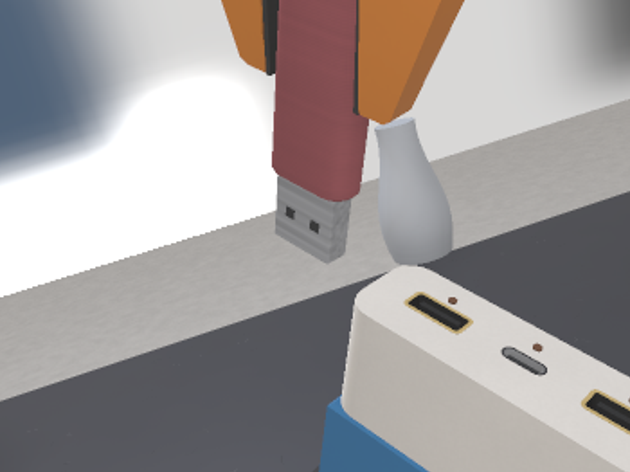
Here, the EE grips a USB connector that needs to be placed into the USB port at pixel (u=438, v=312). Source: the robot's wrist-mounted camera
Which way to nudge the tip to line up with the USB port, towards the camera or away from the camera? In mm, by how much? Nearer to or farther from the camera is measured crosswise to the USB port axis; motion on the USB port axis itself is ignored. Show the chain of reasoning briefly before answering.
Tip at (309,244), USB port at (438,312)
Gap along the axis ≈ 25.7 mm
Pushed straight in, it lands at (299,359)
Its miss has a component of 69.5 px towards the camera
Scale that way ≈ 3.27 px/mm
Offset = 69.5 / 3.27 = 21.3 mm
Final answer: 21.3 mm away

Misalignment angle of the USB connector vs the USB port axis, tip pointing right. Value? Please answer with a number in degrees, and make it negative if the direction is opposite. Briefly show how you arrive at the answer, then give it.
Tip at (309,244)
30 mm back along its center line: (324,65)
If it were straight, that would be at (324,65)
The difference has a component of 0.0 px right
At about 7.1 px/mm, that's 0.0 / 7.1 = 0.0 mm
Its tail end leans asin(0.0 / 30) = 0° that way
Final answer: 0
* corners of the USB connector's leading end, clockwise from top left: (273,234), (292,224), (345,255), (327,265)
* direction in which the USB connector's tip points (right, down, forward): [-0.08, 0.78, 0.62]
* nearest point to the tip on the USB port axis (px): (463,203)
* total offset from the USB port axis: 32.9 mm
